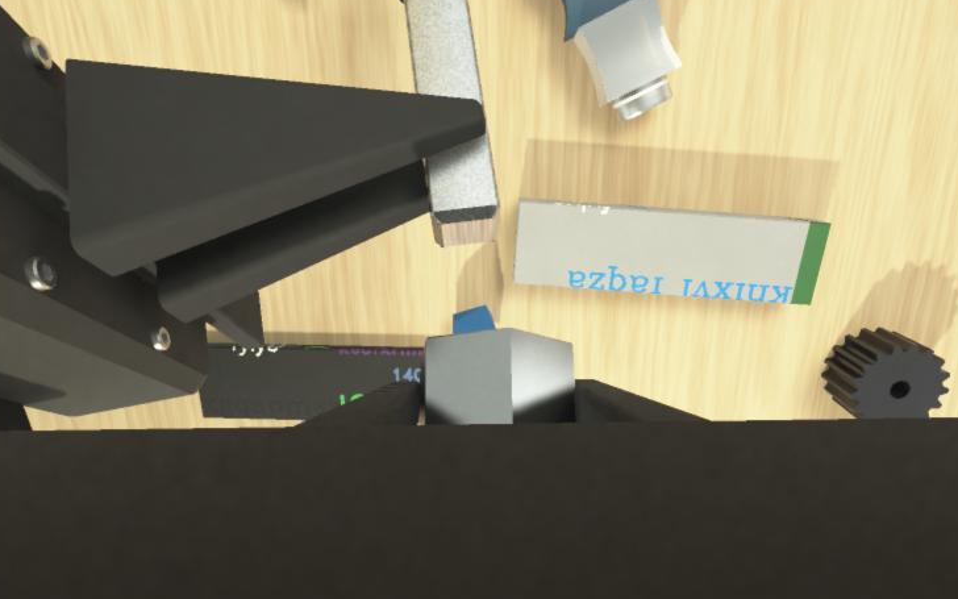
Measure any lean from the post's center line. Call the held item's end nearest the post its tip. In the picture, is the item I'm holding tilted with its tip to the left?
No

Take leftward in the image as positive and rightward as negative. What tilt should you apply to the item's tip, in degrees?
7°

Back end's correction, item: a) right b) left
a

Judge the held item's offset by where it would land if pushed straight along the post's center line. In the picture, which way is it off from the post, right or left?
right

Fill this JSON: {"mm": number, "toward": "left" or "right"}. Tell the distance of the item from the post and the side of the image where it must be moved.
{"mm": 1.6, "toward": "left"}

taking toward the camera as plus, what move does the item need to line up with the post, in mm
-2.7 mm

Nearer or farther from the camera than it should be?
nearer

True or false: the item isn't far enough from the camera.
True
